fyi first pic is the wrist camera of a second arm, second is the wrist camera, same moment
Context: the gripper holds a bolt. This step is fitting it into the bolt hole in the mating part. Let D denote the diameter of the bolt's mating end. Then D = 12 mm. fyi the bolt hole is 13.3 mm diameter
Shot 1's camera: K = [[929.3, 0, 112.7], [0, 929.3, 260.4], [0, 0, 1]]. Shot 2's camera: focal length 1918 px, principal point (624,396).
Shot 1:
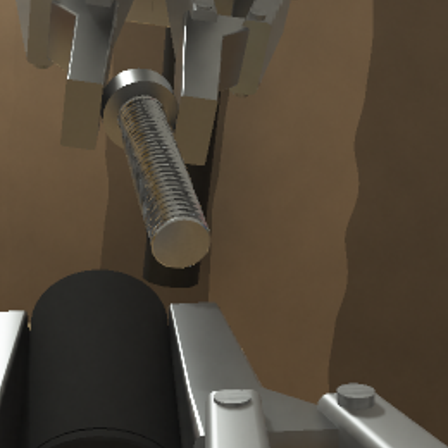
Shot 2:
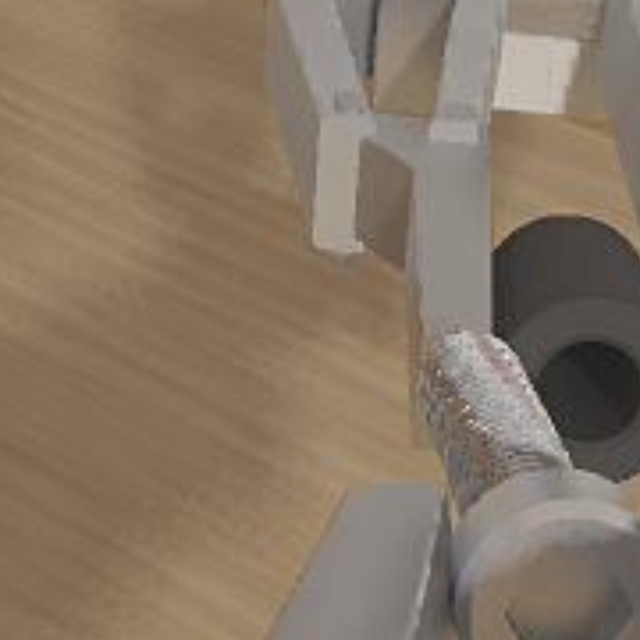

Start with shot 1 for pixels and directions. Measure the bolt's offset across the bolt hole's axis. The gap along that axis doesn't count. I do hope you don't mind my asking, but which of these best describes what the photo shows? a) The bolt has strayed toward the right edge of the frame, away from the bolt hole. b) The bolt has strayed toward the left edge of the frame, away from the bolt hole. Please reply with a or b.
a
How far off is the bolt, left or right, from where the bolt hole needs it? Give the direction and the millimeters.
16.2 mm right
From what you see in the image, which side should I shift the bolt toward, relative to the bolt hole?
The left
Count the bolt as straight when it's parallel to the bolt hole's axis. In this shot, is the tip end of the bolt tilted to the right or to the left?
It's tilted to the right.
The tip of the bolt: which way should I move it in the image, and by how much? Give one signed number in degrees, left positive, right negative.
5°
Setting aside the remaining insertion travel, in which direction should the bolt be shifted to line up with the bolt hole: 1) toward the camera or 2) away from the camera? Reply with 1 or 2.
2
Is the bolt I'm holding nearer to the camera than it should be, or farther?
It's nearer than it should be.
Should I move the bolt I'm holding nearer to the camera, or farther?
I should move it farther.
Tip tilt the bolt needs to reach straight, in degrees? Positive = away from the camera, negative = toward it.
-3°
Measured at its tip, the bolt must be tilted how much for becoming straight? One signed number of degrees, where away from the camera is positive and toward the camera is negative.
-3°
